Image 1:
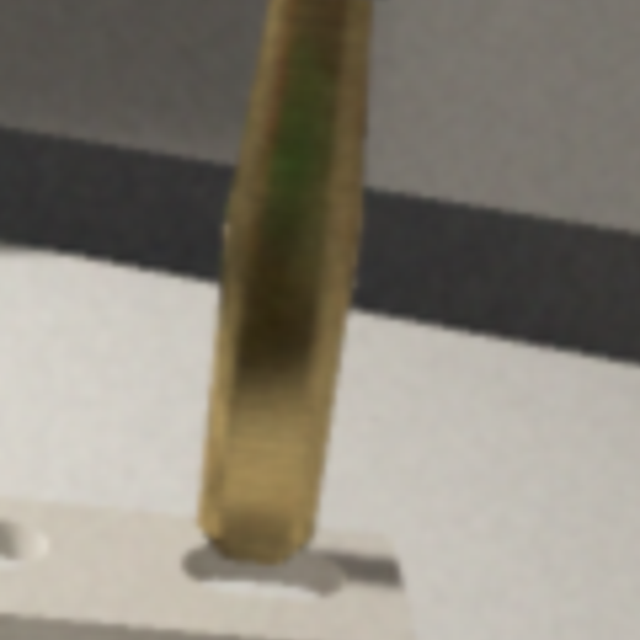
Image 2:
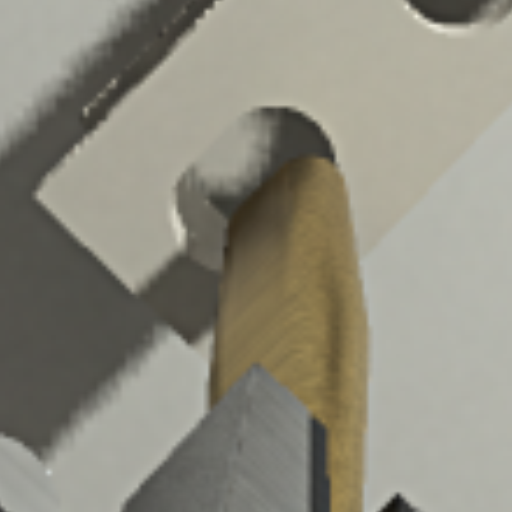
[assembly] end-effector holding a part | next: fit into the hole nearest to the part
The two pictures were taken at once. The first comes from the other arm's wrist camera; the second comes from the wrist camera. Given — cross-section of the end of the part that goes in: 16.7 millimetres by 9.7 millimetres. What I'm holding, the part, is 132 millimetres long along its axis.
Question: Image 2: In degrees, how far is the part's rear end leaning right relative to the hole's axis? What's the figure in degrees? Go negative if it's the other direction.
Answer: 0
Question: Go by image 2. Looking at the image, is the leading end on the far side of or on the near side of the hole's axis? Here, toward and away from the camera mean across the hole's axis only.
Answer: Far side
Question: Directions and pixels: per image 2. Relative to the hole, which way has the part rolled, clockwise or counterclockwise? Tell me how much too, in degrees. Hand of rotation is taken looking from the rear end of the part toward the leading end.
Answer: Clockwise, 2°
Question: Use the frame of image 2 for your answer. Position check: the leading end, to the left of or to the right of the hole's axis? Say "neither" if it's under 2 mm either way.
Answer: Right
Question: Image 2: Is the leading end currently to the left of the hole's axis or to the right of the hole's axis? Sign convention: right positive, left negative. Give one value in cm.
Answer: 0.42
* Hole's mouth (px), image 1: (263, 569)
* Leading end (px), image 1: (252, 554)
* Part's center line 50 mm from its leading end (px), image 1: (298, 183)
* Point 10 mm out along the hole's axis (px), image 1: (272, 503)
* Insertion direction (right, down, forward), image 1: [-0.10, 0.87, 0.49]
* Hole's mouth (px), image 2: (253, 189)
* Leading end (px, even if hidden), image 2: (287, 204)
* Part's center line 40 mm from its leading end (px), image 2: (288, 343)
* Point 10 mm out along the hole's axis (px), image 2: (251, 216)
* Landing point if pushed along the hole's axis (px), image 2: (287, 204)
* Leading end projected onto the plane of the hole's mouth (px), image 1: (252, 555)
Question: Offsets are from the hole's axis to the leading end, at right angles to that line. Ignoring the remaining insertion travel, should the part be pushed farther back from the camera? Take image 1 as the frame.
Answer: No.
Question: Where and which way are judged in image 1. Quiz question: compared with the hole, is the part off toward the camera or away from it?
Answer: Away from it
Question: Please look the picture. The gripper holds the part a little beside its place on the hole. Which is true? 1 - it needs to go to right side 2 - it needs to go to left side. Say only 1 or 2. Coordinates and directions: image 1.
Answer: 1
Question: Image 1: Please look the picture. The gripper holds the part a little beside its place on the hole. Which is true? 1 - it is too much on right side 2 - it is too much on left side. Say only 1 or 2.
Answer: 2
